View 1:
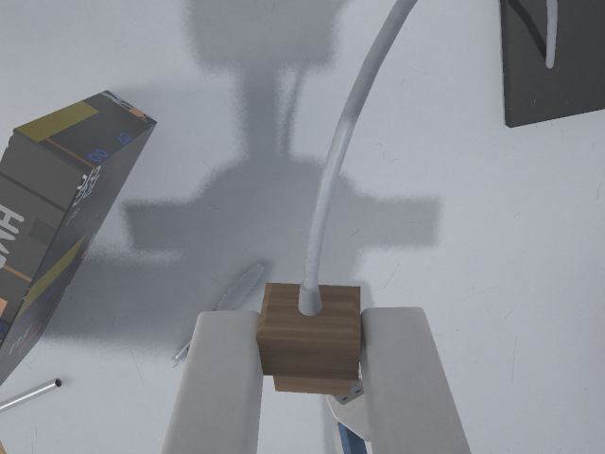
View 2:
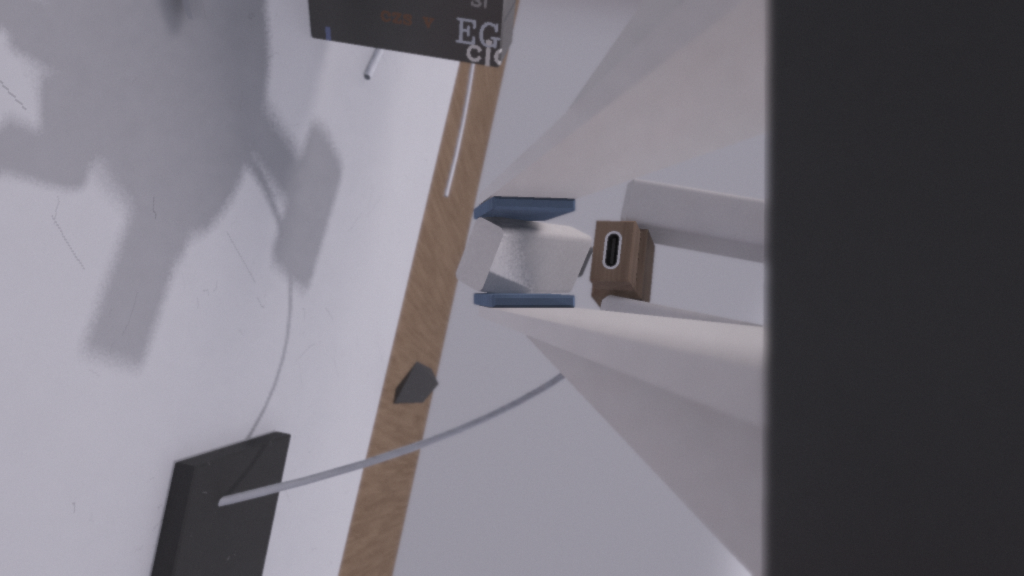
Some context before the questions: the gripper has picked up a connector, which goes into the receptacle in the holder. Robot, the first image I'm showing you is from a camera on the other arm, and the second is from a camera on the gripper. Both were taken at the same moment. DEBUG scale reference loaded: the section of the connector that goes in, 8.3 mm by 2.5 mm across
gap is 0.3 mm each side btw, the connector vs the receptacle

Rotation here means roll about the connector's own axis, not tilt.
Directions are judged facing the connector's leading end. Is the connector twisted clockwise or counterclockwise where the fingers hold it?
Counterclockwise
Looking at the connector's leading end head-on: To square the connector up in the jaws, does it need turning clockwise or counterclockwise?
Clockwise
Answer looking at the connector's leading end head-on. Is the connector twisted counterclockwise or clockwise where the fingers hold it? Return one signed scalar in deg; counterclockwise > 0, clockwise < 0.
25
